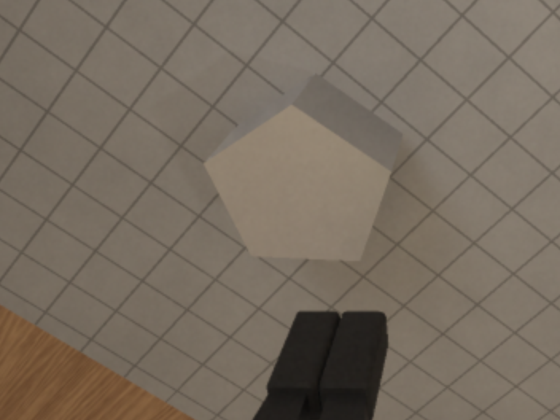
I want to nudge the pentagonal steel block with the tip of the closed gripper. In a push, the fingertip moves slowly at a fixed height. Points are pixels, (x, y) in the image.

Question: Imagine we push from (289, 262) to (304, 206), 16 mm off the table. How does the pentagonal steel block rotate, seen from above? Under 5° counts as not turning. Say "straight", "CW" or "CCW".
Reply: straight
